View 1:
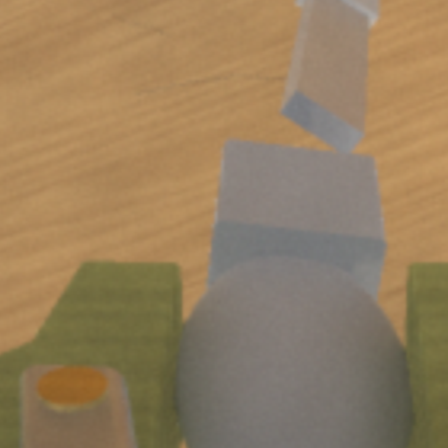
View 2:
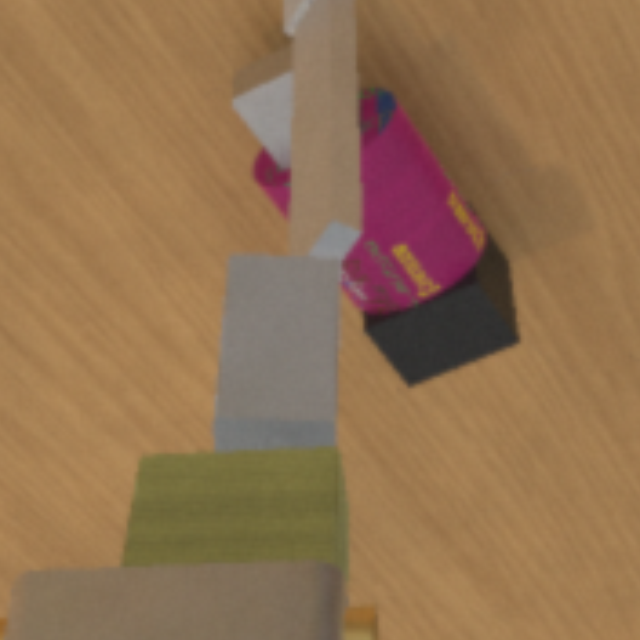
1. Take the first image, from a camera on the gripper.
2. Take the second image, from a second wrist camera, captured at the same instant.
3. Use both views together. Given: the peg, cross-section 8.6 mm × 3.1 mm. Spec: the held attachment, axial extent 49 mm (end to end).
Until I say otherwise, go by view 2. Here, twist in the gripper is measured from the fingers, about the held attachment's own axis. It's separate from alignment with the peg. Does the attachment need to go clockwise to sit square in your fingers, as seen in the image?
No

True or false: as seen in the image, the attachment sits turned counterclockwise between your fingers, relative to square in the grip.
False

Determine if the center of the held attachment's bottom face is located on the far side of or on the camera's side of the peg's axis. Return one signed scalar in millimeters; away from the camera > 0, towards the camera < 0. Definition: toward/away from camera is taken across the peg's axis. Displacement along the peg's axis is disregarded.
-1.9

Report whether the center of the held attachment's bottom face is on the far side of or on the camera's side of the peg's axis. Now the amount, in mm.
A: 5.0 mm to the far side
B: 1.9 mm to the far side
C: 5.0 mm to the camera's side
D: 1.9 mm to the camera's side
D

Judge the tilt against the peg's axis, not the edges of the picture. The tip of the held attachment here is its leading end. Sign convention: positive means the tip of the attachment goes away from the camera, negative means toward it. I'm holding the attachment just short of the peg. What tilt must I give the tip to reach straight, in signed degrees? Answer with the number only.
4

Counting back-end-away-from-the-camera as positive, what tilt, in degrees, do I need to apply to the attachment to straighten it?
-4 degrees

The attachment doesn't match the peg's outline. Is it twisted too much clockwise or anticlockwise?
anticlockwise

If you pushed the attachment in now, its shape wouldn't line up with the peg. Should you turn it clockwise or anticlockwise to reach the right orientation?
Turn it clockwise.
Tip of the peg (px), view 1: [322, 123]
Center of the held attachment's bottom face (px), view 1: [294, 189]
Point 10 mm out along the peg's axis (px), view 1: [317, 160]
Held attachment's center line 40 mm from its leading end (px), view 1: [294, 426]
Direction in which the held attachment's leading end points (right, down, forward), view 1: [0.00, -0.29, 0.96]
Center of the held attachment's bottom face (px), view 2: [283, 313]
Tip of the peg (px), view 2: [324, 257]
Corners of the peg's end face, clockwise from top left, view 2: [332, 219], [362, 232], [318, 293], [288, 282]
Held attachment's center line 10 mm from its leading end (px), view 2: [278, 403]
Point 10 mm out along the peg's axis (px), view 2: [325, 333]
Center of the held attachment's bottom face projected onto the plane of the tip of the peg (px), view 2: [285, 241]
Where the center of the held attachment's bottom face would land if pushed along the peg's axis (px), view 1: [300, 153]

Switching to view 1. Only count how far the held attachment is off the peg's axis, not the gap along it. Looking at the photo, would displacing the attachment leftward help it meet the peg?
No

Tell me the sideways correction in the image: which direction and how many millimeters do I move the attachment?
Right, 1.8 mm
